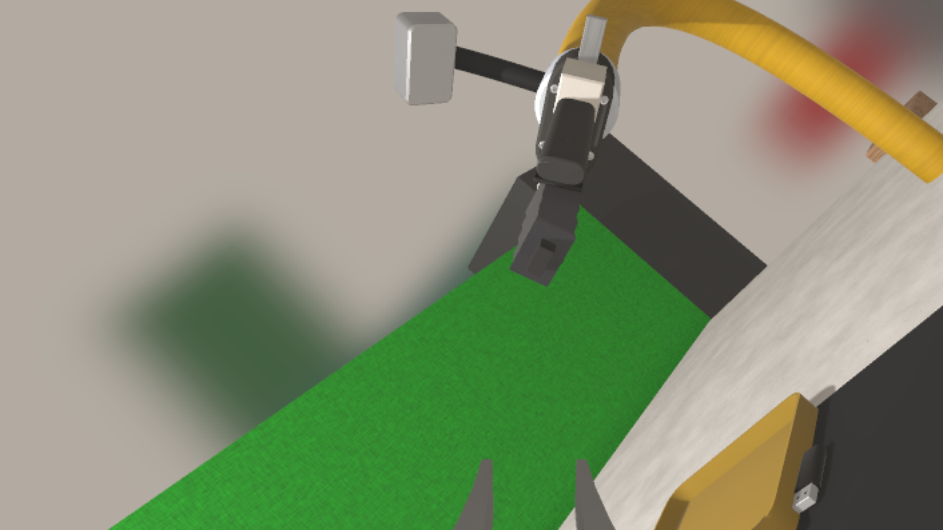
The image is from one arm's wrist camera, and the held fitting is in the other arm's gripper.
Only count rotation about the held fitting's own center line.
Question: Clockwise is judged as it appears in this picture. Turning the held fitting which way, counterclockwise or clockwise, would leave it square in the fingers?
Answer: counterclockwise
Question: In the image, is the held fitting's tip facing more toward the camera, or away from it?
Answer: toward
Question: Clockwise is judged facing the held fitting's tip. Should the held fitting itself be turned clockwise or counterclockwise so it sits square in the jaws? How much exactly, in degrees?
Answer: counterclockwise, 14.1°
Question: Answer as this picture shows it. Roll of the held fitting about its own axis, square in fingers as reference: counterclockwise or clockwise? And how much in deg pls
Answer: clockwise, 14.1°
